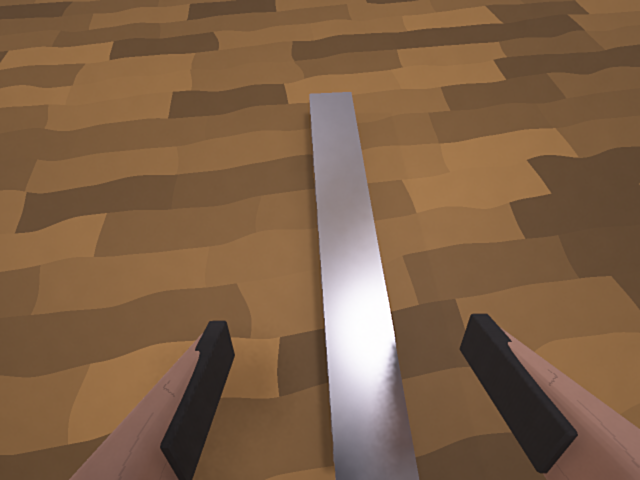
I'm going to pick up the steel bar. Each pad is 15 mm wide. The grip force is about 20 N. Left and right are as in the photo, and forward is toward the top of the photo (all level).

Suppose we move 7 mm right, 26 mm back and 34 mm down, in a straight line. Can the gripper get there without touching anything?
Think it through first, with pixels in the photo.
Path of the gripper's tip: (348, 335) to (359, 402)
Height above the table: 75 mm to 42 mm
Nothing is in the way.
Answer: Yes

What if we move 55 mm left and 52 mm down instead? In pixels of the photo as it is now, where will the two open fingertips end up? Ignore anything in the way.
(164, 341) and (315, 337)

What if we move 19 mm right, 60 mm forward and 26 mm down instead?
(296, 225) and (446, 221)

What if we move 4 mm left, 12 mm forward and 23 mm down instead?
(242, 313) and (423, 308)

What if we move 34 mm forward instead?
(242, 251) and (443, 246)

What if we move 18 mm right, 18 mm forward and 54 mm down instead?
(296, 309) and (437, 305)

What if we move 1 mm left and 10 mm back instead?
(224, 369) and (467, 362)

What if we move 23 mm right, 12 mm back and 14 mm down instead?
(296, 373) and (510, 367)

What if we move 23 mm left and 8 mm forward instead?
(174, 316) and (399, 310)
